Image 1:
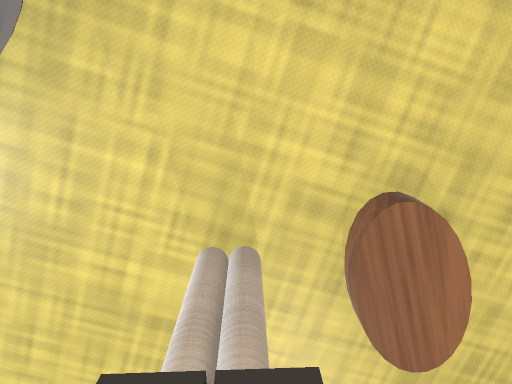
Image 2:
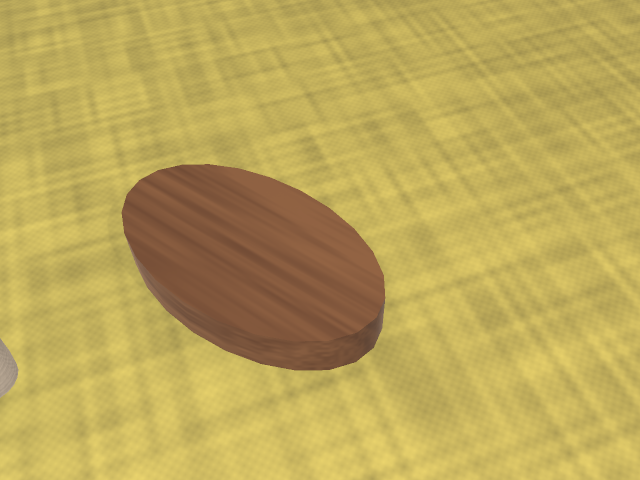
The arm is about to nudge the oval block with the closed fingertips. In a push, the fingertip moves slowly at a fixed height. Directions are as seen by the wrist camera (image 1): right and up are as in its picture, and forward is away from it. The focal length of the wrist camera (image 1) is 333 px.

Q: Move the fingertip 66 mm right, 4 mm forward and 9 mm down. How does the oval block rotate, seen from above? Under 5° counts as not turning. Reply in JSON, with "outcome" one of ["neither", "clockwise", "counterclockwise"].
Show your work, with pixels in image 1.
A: The push goes from (228, 264) to (373, 281).
In image 1, it goes mostly right.
The center of mass is at (405, 285).
The push's line passes through the center of mass.
Pushing right, through the center of mass, slides it with almost no turn.
Answer: {"outcome": "neither"}

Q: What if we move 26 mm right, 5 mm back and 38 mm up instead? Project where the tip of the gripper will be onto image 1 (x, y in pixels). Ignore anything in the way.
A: (287, 178)

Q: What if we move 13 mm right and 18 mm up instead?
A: (258, 222)

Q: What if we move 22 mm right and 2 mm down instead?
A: (279, 268)

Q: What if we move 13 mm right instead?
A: (259, 264)
